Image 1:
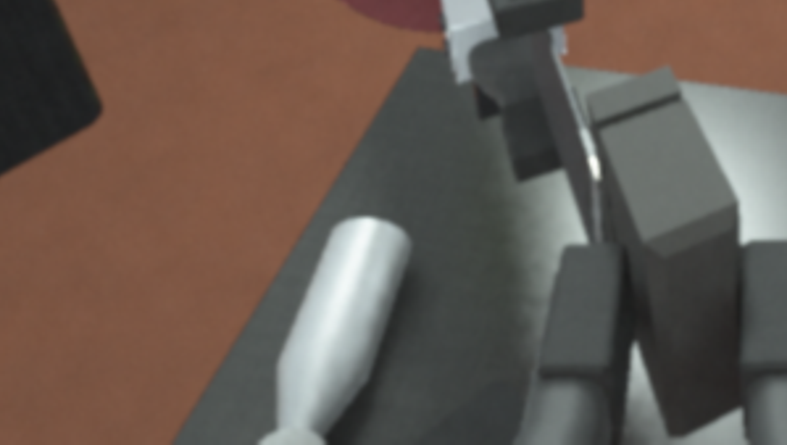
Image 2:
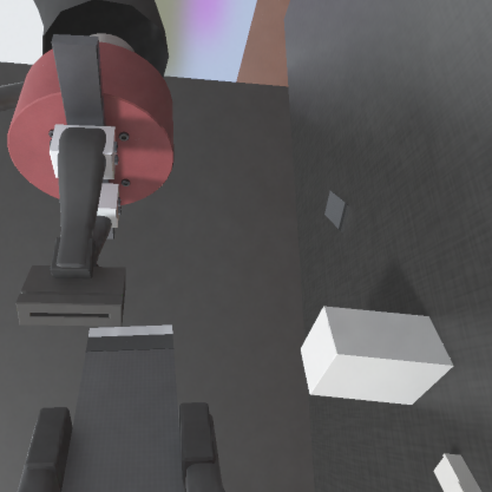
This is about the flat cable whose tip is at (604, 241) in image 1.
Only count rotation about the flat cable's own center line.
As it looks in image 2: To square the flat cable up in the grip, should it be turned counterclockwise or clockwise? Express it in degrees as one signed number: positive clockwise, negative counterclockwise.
0.0
